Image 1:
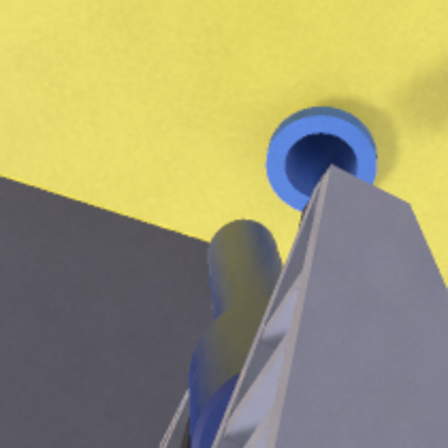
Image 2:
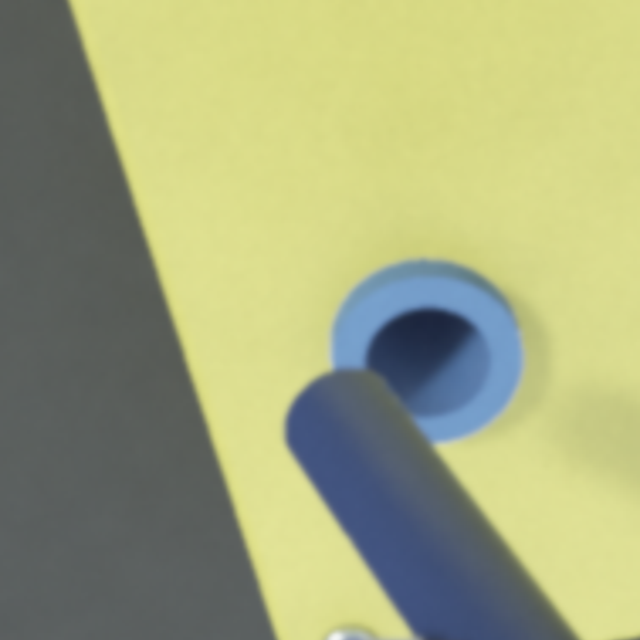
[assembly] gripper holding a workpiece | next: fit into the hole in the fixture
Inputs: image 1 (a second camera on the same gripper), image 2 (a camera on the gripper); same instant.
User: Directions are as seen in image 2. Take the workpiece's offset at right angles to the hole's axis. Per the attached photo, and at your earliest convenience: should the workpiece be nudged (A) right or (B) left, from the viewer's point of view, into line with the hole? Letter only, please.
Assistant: A
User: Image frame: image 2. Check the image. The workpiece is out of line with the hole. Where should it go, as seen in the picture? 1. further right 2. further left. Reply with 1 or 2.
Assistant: 1
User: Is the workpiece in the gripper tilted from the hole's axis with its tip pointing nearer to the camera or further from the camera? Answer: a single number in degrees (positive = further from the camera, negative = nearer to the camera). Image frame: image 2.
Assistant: -1
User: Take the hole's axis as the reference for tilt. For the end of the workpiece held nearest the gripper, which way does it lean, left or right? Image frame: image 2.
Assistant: right
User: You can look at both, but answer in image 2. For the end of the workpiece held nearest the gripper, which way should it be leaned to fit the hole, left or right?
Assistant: left
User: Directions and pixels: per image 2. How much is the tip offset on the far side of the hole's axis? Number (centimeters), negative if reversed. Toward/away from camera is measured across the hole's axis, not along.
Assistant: -0.59
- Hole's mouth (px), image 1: (321, 166)
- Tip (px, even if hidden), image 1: (242, 251)
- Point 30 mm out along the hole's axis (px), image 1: (307, 296)
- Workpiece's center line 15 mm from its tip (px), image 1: (249, 287)
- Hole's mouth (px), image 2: (427, 363)
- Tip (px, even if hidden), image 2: (336, 415)
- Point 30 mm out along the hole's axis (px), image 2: (461, 610)
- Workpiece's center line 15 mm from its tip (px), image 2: (422, 536)
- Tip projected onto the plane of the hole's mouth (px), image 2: (327, 298)
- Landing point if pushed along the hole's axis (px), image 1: (255, 188)
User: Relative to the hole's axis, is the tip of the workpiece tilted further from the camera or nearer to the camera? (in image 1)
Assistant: Further
